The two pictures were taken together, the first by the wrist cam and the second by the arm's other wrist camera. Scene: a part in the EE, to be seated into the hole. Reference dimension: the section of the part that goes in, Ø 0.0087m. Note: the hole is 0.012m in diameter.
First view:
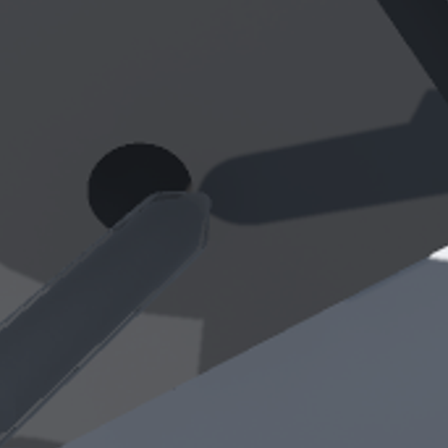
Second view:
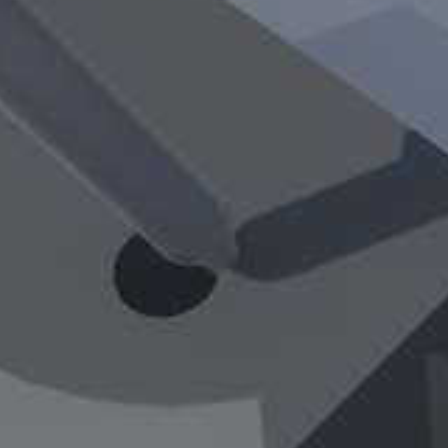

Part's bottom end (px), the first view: (201, 201)
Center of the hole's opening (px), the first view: (139, 191)
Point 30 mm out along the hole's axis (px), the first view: (104, 323)
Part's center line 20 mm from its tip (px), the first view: (119, 275)
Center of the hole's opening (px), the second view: (166, 268)
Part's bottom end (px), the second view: (229, 260)
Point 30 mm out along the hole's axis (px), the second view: (108, 98)
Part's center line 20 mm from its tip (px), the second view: (132, 167)
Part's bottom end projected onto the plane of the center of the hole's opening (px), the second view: (230, 262)
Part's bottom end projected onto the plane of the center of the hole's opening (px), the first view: (201, 199)

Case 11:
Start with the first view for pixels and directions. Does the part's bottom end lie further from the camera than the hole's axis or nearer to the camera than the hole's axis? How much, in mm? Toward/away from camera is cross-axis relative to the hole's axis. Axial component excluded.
0 mm

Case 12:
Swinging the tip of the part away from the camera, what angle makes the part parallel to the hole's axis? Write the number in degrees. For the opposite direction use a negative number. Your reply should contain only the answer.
2

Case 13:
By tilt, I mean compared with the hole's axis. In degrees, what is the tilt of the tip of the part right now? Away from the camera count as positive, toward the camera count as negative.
-2°

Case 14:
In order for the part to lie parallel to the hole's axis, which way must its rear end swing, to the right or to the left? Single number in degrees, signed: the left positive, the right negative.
-20

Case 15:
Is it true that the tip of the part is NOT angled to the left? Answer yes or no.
yes

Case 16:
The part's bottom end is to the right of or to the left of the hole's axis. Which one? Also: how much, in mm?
7 mm right

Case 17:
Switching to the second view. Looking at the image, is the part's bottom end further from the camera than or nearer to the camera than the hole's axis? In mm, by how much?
2 mm nearer
